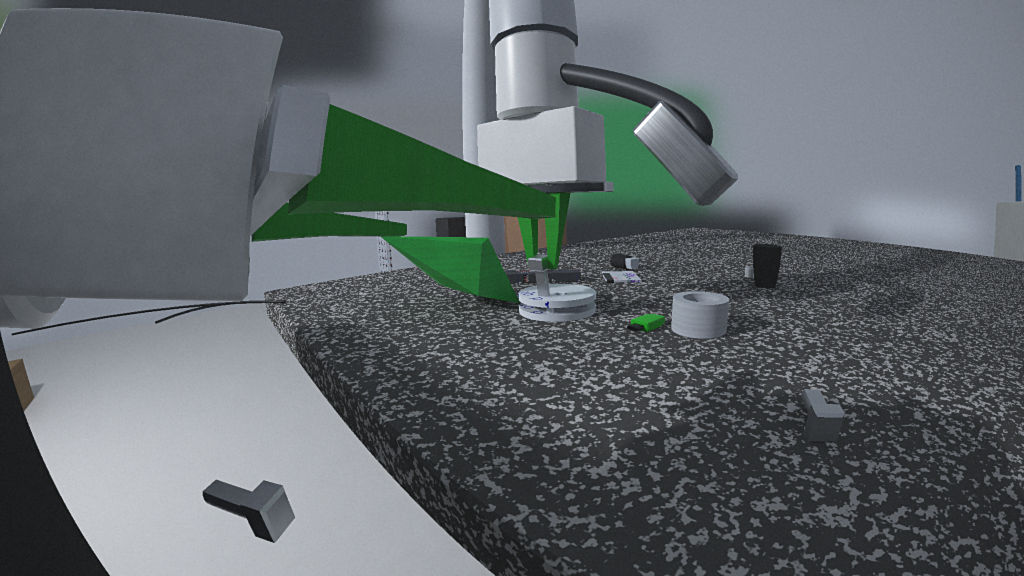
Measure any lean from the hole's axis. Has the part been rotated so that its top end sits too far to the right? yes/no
no

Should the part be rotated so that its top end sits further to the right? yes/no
yes

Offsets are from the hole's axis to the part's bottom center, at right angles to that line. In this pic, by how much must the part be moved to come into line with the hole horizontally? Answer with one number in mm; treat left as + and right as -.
-11 mm

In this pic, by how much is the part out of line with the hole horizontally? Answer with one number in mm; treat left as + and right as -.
+11 mm
